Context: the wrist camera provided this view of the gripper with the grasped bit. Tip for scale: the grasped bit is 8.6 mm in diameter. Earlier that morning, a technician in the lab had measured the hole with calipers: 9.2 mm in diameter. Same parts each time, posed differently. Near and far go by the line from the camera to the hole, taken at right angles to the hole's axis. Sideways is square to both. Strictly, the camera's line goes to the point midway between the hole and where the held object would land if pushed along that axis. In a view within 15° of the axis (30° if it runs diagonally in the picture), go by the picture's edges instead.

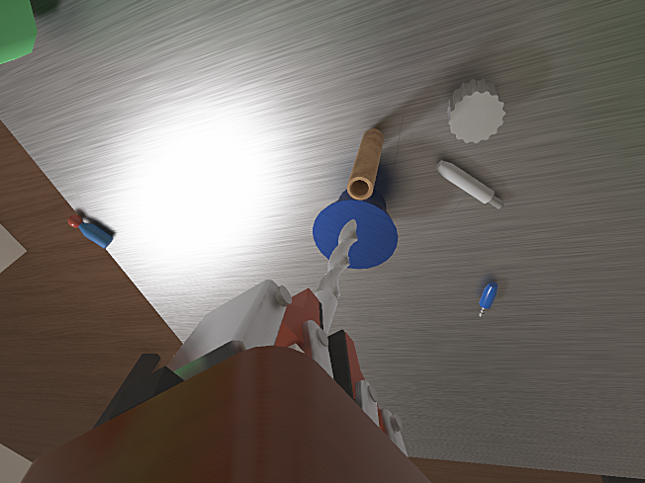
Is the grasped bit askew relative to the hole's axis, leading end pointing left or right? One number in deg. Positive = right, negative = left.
+2.8

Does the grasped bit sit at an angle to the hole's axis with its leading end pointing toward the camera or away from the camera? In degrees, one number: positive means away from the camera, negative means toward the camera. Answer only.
+9.6

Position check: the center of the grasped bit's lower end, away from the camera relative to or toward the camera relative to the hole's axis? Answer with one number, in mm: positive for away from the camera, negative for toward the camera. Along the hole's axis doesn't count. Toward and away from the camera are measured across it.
+3.5

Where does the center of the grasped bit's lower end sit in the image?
(352, 227)

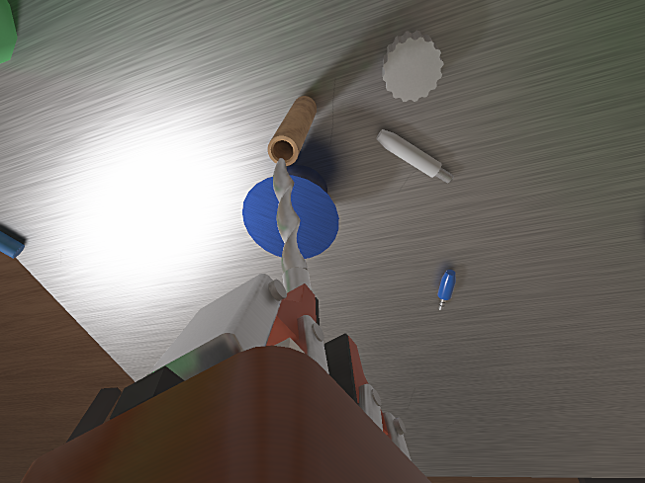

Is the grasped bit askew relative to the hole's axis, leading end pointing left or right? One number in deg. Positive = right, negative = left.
-19.5

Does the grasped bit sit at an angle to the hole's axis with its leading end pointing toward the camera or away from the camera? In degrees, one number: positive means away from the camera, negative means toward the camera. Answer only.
-4.1

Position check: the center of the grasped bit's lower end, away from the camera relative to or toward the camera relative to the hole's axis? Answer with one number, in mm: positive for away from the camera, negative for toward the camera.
+1.7

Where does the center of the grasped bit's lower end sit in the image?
(281, 166)

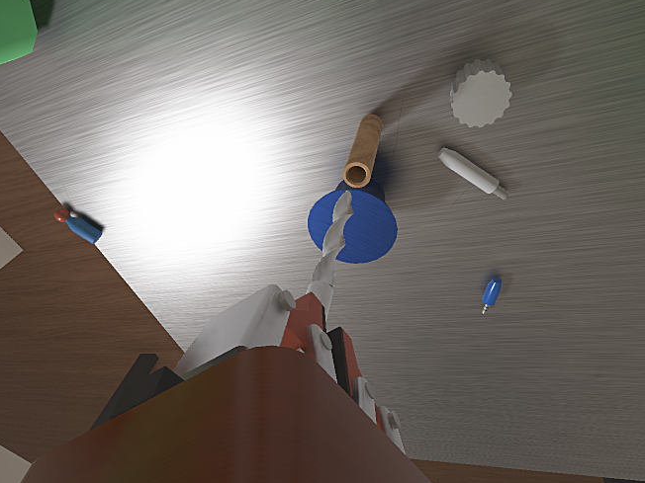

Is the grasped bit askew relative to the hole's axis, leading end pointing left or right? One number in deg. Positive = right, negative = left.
-0.3

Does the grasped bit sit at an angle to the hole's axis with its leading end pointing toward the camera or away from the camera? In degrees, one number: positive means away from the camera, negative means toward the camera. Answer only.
+0.1

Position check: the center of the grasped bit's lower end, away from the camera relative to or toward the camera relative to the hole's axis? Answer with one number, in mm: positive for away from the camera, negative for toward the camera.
+1.0

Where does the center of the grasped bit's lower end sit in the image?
(347, 198)

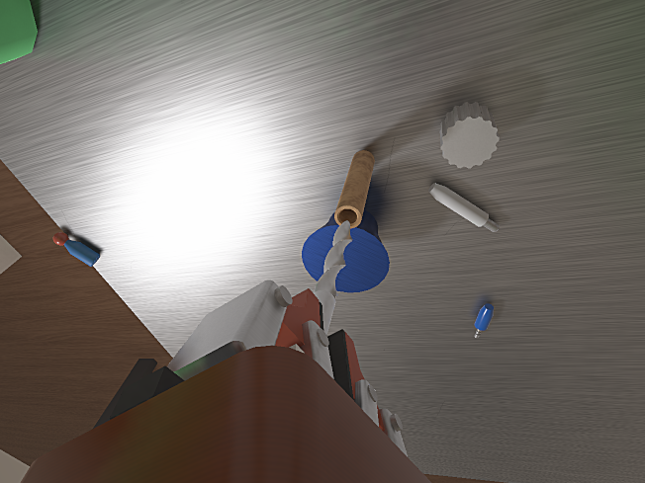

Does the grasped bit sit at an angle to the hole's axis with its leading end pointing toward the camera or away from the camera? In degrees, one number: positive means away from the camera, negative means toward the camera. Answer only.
+10.6

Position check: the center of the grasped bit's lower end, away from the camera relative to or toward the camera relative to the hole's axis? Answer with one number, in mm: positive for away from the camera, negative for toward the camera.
-1.5

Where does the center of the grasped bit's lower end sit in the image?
(346, 228)

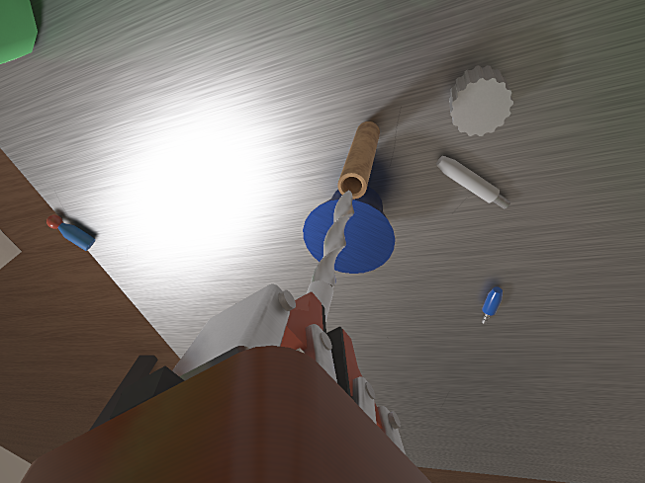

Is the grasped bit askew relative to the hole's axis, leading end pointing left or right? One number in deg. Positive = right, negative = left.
0.0

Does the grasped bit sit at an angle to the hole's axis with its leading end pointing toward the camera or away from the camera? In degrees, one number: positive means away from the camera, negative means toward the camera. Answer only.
0.0

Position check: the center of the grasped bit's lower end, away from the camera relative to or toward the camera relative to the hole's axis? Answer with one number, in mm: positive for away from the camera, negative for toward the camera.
0.0

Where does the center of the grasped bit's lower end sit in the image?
(348, 198)

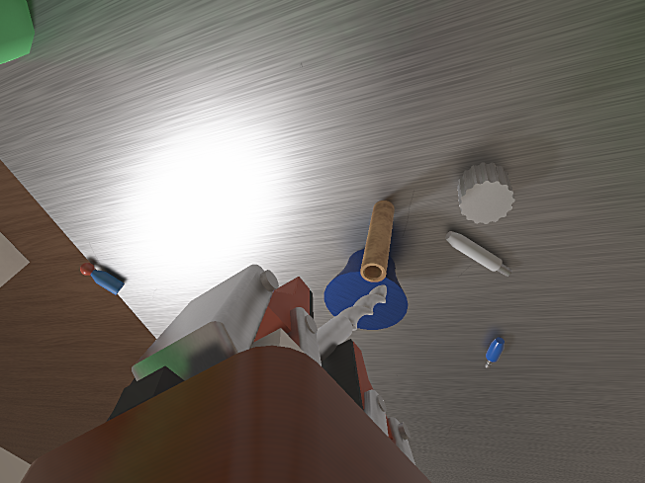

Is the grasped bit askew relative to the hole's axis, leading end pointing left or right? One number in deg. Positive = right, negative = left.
+13.4

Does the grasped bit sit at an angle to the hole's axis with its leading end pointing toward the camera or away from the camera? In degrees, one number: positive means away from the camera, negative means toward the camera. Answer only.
+31.0

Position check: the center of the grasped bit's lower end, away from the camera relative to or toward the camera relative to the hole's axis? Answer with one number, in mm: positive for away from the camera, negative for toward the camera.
-3.4

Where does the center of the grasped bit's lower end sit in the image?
(382, 293)

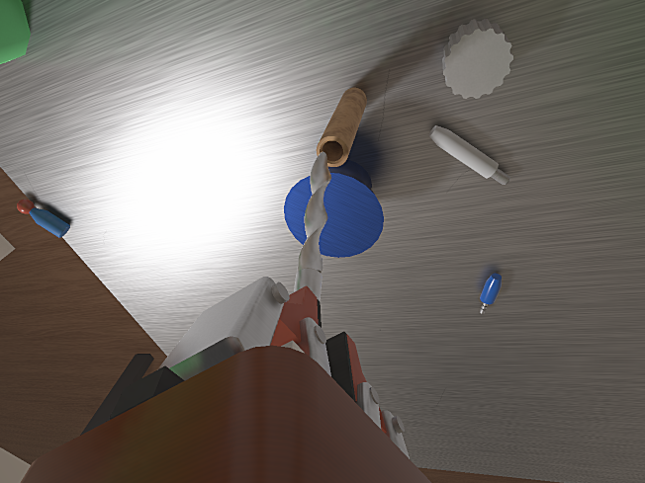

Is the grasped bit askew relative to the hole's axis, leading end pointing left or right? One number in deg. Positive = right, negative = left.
-11.2

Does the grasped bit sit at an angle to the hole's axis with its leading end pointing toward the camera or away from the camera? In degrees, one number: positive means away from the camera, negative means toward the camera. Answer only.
-9.0

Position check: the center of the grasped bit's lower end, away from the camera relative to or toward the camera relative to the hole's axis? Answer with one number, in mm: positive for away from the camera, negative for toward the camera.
+3.1

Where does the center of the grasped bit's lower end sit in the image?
(323, 160)

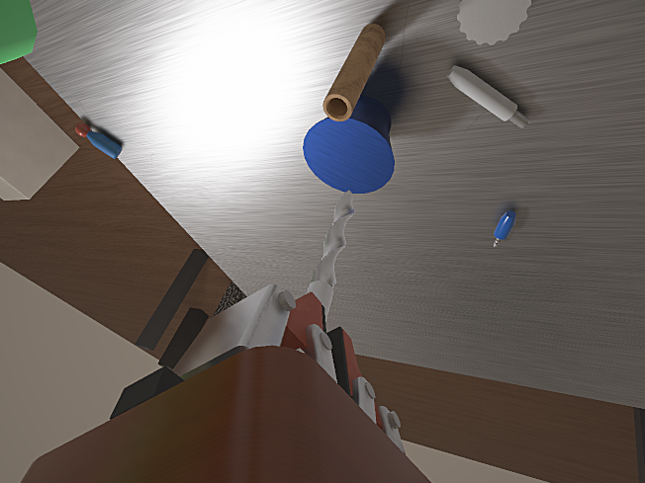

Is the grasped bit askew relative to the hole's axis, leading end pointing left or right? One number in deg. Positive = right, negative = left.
-1.6

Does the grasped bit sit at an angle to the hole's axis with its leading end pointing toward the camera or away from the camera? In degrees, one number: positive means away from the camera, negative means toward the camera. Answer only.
+16.9

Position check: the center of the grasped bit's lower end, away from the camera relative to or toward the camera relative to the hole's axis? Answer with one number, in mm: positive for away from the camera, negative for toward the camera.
+16.3

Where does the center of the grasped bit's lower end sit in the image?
(348, 198)
